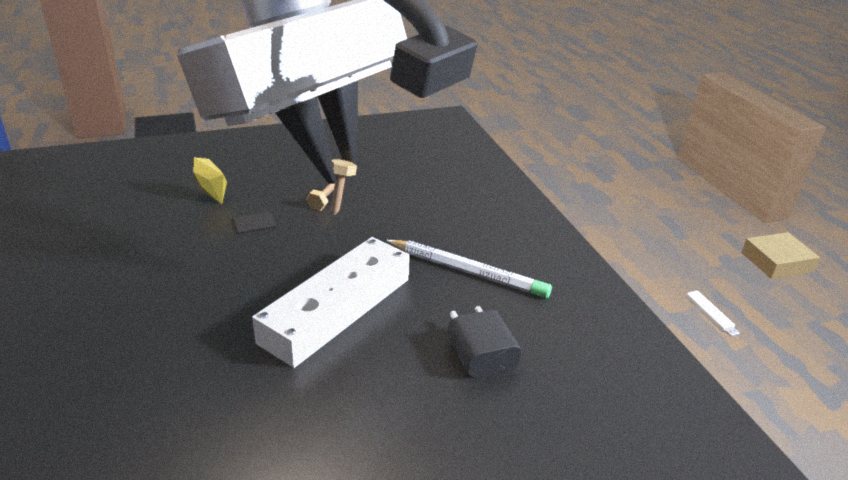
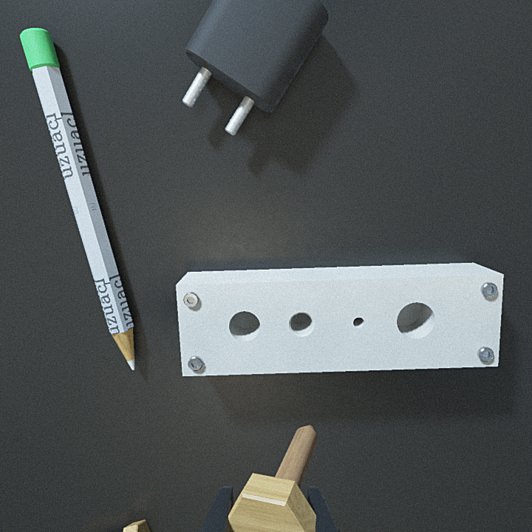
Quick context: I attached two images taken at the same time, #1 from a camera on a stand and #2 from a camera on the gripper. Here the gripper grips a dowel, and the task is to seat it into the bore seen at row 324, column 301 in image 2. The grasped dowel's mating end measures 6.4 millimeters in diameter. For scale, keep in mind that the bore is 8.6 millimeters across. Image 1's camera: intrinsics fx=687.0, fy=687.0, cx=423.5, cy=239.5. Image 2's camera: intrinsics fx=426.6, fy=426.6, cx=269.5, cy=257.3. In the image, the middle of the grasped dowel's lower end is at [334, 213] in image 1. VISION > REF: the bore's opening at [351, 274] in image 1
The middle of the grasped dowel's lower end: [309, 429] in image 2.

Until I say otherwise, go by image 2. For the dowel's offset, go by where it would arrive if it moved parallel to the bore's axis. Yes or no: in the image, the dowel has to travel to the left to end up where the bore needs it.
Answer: No
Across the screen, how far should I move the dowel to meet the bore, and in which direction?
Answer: 3.8 mm to the right
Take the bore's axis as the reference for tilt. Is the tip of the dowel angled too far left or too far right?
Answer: Too far right
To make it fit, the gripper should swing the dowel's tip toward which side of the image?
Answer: Left
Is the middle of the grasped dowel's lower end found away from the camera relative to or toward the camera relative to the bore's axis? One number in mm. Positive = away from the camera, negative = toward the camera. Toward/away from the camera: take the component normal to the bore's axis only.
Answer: 15.5
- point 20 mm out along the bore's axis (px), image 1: [350, 252]
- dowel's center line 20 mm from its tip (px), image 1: [339, 186]
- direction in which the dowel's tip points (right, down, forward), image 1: [-0.21, 0.94, 0.29]
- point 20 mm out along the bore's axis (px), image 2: [306, 343]
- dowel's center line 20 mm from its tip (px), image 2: [289, 477]
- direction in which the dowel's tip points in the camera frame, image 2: [0.33, -0.21, 0.92]
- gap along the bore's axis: 44.8 mm
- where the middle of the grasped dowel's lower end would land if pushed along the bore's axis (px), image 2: [299, 363]
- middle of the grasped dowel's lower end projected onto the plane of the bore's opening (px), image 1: [335, 265]
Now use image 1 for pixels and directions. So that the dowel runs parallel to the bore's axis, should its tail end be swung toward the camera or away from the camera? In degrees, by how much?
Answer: 16 degrees toward
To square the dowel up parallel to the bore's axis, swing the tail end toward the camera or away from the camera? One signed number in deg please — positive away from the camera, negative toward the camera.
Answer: -16
